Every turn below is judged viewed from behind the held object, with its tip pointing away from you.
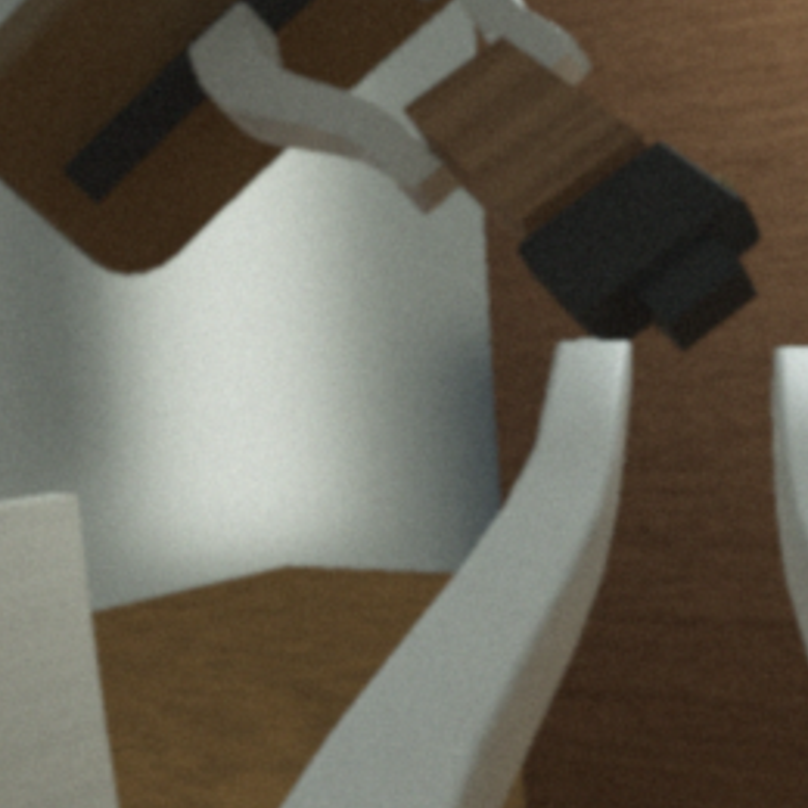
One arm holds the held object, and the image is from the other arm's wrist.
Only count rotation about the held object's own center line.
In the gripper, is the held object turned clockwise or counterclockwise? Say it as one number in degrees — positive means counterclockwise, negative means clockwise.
6
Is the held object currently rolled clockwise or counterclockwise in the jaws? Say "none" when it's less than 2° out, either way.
counterclockwise
